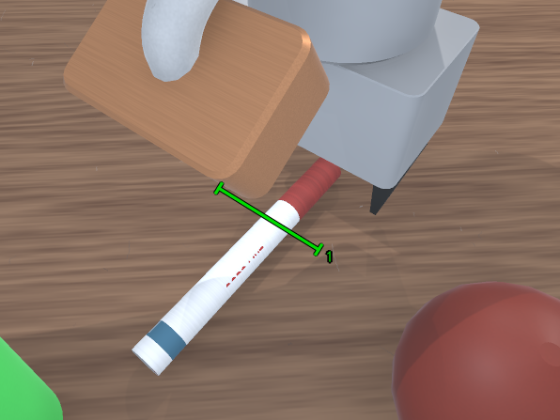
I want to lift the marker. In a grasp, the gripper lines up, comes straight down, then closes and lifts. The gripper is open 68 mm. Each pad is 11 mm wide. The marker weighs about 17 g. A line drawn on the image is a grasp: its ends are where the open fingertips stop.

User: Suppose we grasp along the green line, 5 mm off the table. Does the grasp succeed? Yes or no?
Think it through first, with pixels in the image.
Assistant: Open fingertips: [218, 188] and [318, 249]
Way in: clear.
The fingers overlap it by 11 mm from their tips.
Width at the pads: 16 mm
Once gripped, the pads press on it head-on.
Weight: about 17 g
Center of mass: [251, 249], 22 mm horizontally from the middle of where it's gripped
The pads can hold that.
Answer: Yes
